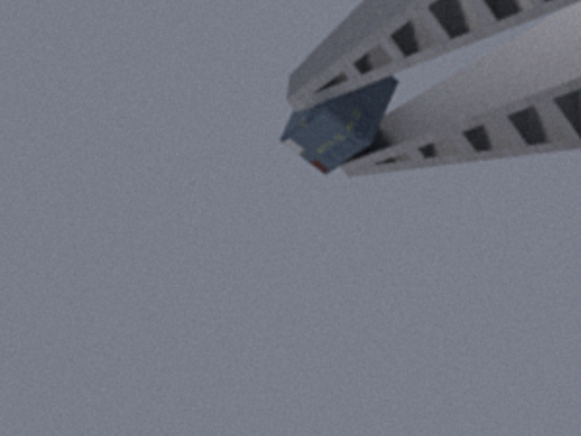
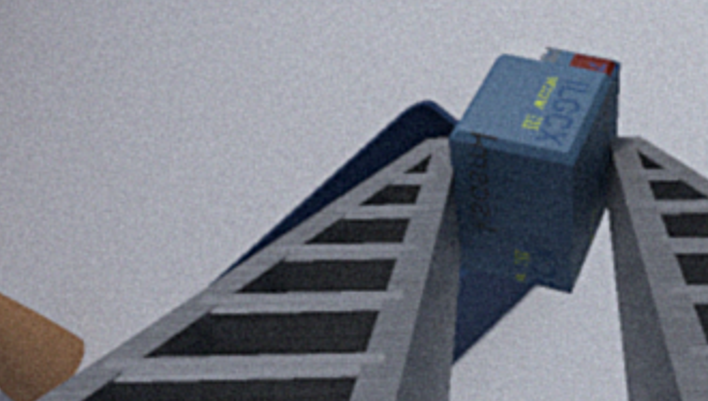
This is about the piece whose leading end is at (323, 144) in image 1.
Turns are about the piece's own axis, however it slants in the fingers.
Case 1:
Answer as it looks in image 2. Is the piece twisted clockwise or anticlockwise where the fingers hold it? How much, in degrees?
19° clockwise
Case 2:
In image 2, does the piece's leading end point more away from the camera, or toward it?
away
